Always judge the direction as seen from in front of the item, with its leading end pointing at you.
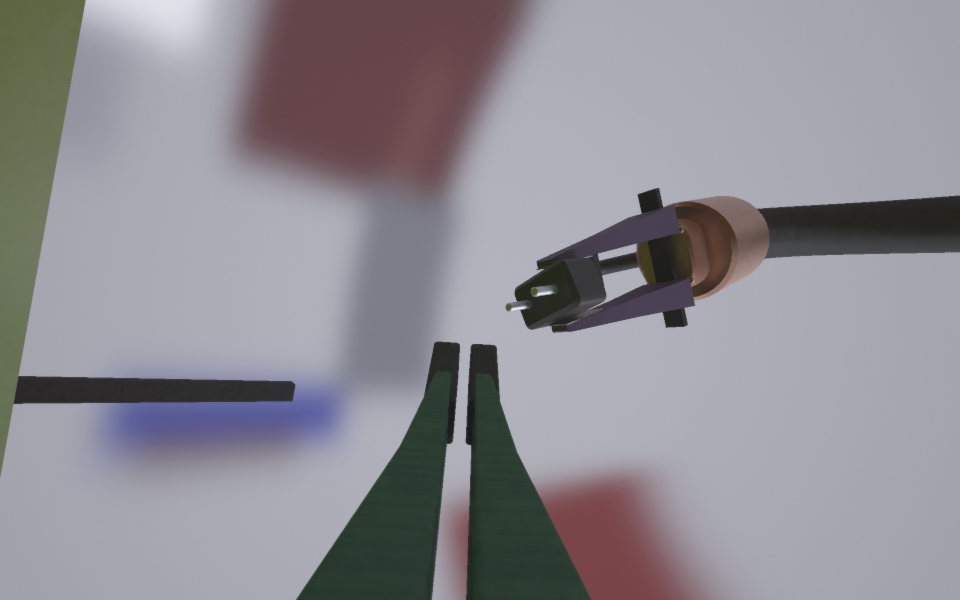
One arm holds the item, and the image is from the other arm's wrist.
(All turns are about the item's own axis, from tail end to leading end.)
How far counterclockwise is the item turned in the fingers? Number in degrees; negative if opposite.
+17
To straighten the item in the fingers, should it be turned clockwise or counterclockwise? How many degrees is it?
17° clockwise
